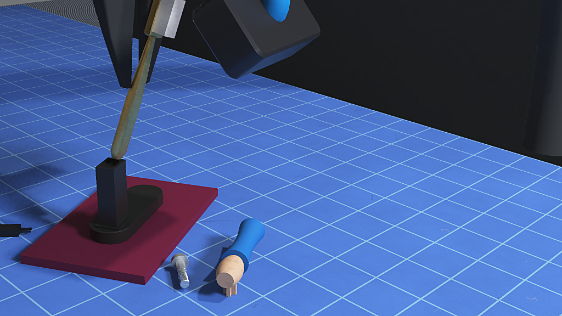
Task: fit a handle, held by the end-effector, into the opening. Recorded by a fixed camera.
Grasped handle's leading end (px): (116, 158)
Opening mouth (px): (110, 162)
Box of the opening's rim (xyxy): [101, 158, 119, 166]
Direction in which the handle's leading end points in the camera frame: [-0.32, 0.93, 0.18]
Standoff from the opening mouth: 2.2 mm
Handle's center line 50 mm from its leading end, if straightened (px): (111, 71)
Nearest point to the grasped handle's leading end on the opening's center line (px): (110, 159)
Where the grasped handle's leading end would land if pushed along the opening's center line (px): (116, 161)
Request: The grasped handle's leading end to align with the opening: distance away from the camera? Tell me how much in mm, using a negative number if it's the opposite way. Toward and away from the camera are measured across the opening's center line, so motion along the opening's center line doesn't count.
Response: -1.2
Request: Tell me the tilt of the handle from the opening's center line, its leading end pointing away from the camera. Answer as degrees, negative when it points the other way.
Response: -7
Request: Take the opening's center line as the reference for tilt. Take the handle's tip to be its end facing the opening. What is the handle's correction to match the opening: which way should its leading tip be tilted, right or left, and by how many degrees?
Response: Right, 19 degrees
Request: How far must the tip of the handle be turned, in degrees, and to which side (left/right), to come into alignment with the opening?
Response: 19 degrees, right
